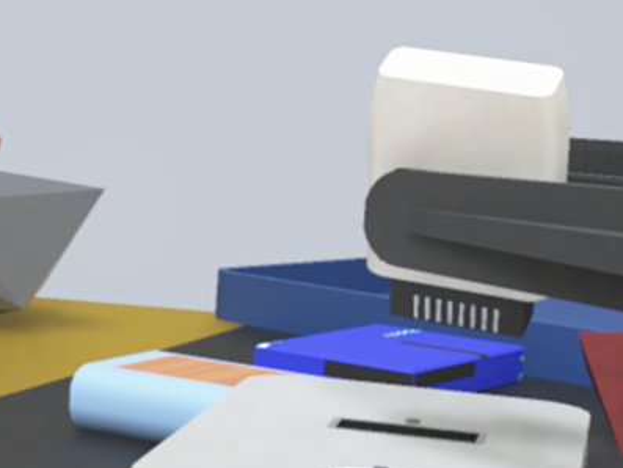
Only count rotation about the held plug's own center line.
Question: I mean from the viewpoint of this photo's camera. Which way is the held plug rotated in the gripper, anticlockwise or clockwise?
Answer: anticlockwise
